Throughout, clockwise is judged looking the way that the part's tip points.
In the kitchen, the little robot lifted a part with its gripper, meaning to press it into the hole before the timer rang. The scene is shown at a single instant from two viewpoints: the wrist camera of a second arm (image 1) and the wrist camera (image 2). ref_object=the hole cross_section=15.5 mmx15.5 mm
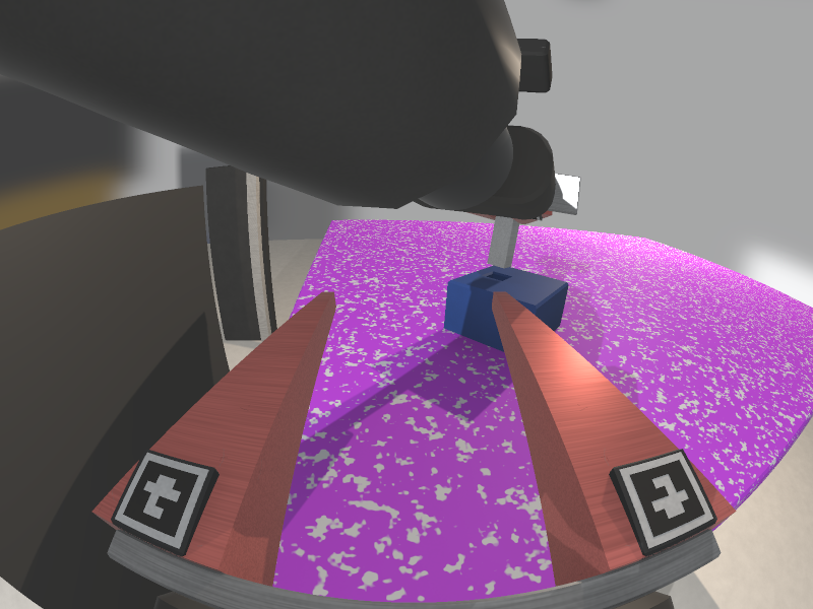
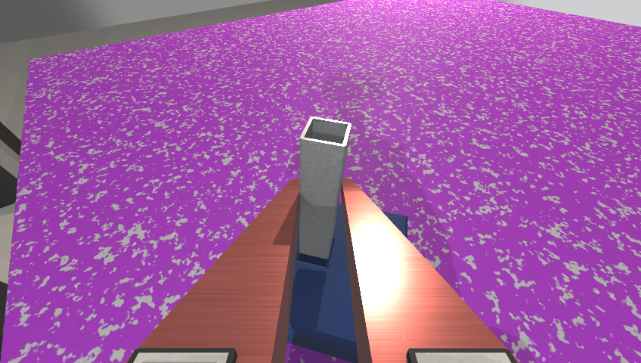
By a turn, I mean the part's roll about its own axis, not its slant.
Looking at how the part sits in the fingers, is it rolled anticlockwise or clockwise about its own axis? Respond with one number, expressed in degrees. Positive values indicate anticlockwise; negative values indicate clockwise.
-12
